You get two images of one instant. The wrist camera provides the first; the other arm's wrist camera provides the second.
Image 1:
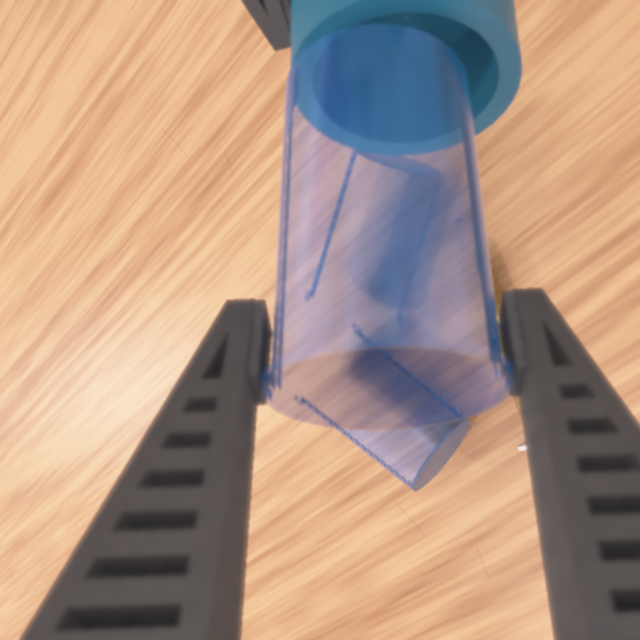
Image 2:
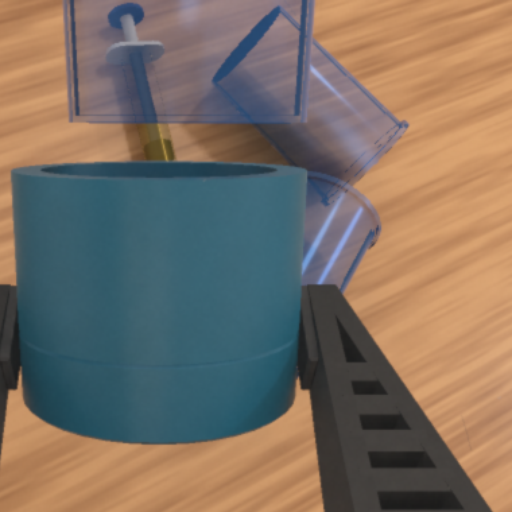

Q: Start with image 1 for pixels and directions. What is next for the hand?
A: Shift the gripped cup 5.9 mm right and 6.2 mm away from the camera. Then guide it straight in.
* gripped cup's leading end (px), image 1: (376, 93)
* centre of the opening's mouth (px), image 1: (405, 84)
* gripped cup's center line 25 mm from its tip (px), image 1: (380, 202)
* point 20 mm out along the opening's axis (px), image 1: (410, 165)
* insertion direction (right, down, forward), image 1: [-0.03, -0.92, 0.39]
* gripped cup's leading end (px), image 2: (186, 122)
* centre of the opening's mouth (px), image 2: (158, 168)
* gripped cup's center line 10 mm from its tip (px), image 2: (187, 51)
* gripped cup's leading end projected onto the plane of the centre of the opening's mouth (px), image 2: (186, 171)
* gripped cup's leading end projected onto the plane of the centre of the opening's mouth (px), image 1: (375, 64)

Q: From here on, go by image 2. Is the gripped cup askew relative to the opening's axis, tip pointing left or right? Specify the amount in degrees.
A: 0 degrees
